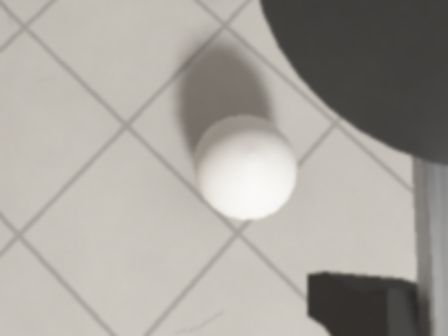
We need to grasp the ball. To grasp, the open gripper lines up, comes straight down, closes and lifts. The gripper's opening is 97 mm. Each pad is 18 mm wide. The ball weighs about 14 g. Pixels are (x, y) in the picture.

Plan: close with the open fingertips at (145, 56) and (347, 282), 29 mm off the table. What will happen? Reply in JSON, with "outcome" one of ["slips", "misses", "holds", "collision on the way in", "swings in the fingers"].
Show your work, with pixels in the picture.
Way in: clear.
The fingers overlap it by 6 mm from their tips.
They meet a corner or a slope.
That's too steep for friction to hold.
Answer: {"outcome": "slips"}
